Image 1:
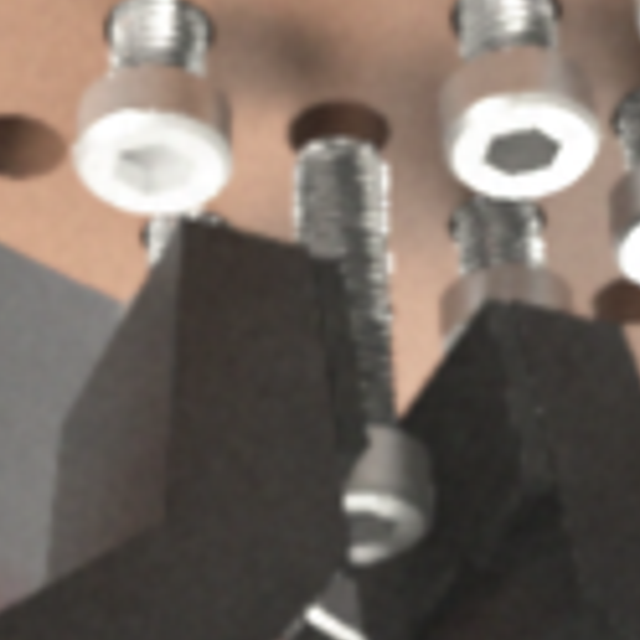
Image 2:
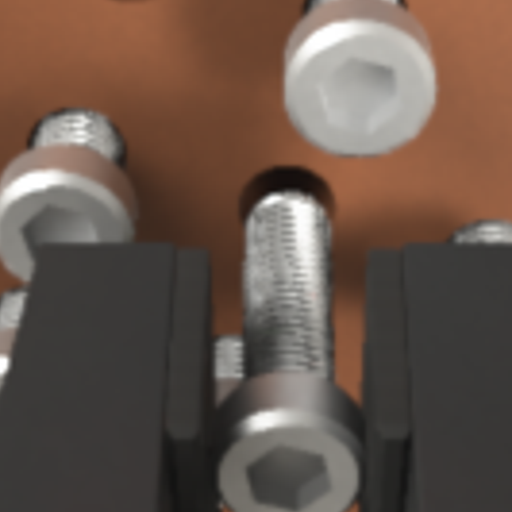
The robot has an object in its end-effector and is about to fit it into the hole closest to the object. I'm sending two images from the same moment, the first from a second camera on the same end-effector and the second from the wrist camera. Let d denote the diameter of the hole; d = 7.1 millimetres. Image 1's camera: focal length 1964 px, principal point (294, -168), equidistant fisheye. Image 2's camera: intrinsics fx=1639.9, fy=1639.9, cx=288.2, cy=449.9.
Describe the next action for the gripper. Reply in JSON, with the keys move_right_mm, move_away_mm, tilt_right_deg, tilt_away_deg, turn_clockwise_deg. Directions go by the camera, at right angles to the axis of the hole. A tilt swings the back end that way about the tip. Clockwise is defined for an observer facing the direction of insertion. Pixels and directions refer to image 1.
{"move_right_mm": 0.1, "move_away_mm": 0.1, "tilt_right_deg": 0, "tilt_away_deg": 0, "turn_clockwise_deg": 0}
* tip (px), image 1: (338, 164)
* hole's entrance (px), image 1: (338, 134)
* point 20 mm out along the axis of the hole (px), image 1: (349, 389)
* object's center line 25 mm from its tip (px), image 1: (352, 498)
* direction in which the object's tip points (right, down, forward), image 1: [-0.02, -0.66, 0.75]
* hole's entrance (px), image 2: (287, 207)
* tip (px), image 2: (288, 227)
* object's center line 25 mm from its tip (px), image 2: (288, 456)
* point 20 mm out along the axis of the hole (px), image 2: (286, 377)
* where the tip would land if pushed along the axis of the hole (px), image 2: (288, 208)
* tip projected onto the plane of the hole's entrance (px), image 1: (336, 133)
